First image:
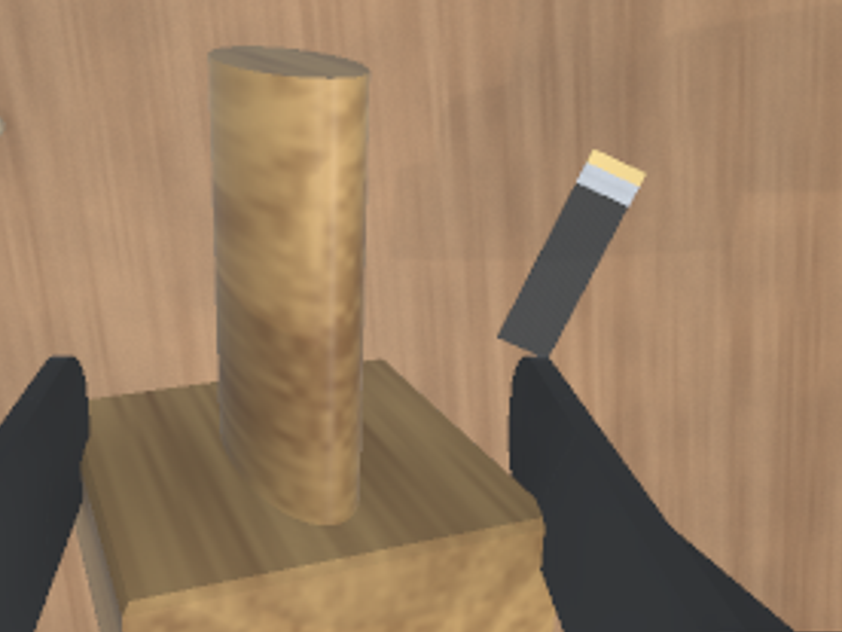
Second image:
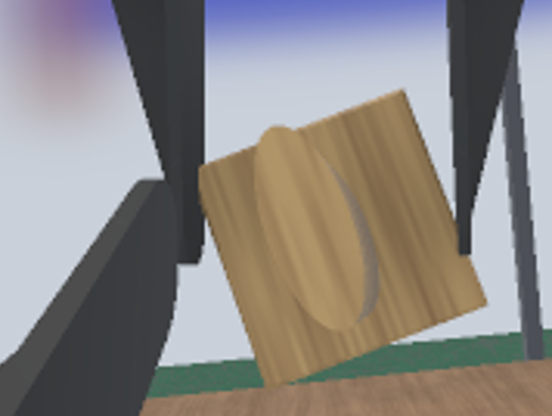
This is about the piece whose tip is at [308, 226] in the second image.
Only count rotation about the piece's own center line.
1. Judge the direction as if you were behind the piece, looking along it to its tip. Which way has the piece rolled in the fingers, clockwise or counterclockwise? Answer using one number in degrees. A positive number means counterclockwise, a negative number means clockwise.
-19.0
